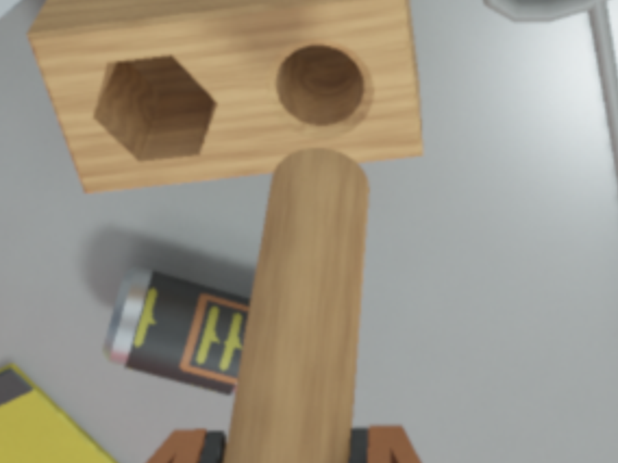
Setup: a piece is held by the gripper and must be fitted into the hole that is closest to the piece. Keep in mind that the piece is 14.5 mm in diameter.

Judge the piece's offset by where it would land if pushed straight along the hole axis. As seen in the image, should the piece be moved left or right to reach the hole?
Left

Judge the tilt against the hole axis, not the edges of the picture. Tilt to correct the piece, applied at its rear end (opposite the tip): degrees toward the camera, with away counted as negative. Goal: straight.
8°

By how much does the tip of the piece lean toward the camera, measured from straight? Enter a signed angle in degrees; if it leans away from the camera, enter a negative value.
8°

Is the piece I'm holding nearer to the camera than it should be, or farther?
It's farther than it should be.

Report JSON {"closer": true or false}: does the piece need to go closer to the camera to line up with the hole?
{"closer": true}

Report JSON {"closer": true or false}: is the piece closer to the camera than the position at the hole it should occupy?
{"closer": false}
